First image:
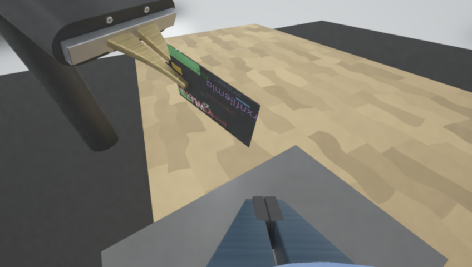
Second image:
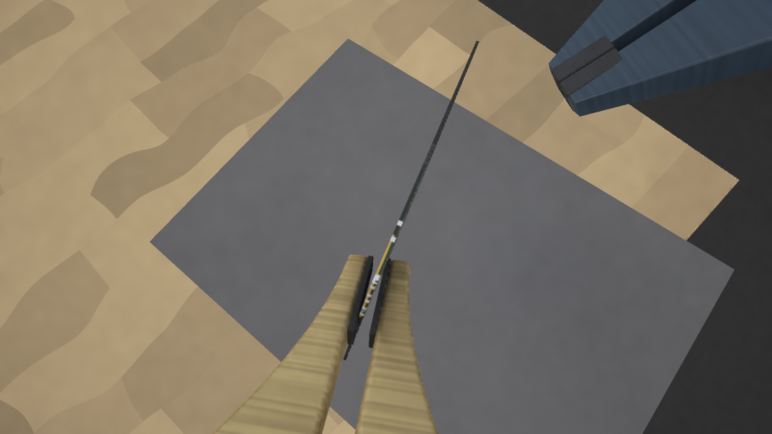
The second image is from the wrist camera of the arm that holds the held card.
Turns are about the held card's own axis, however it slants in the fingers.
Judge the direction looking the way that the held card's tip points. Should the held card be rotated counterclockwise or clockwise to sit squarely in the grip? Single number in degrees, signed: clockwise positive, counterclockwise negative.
-11
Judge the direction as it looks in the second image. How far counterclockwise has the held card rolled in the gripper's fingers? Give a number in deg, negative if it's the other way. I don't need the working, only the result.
-11
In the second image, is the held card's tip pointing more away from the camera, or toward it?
away
